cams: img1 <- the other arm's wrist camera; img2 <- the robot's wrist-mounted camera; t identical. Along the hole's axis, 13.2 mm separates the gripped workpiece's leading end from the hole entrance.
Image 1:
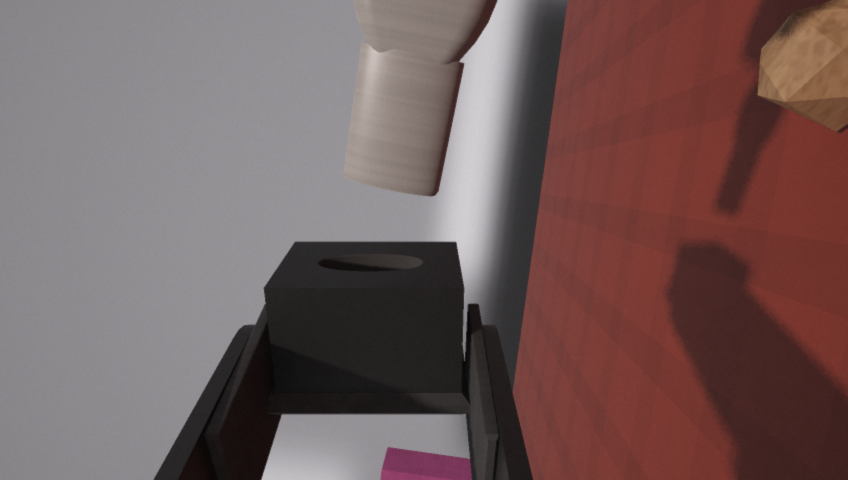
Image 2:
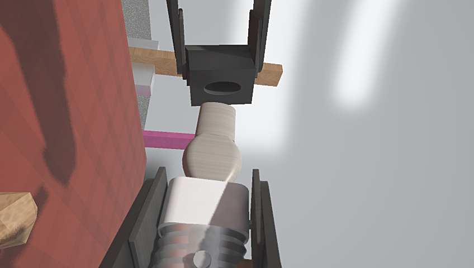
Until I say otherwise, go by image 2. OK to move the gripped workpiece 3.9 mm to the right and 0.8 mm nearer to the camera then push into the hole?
Not yet. Swing the gripped workpiece's tail end 10 degrees to the right, pivoting on its leading end. Roll it 5 degrees anticlockwise, as seen from its tail end. Then make that move, and guide it straight in.
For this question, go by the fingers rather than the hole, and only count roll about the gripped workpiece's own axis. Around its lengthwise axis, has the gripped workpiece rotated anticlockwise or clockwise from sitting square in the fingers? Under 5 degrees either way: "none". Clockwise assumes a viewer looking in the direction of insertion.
clockwise
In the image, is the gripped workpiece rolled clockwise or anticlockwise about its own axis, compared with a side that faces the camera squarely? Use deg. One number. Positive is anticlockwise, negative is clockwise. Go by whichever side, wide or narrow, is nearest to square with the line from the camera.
-2
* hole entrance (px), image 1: (370, 262)
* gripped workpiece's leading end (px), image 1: (390, 186)
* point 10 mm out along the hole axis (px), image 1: (368, 207)
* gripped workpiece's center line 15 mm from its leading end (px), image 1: (405, 95)
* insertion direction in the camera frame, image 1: [0.00, 0.94, 0.35]
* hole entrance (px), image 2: (222, 88)
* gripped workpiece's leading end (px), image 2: (218, 107)
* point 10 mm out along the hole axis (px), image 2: (225, 100)
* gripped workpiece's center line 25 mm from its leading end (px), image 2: (214, 146)
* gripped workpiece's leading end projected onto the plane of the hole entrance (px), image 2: (215, 91)
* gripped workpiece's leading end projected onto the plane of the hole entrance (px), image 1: (391, 258)
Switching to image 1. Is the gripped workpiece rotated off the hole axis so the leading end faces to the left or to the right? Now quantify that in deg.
11 degrees left
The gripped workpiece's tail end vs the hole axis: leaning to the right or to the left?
right
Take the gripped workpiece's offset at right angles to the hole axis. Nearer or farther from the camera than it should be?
farther
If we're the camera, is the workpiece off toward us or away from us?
away from us
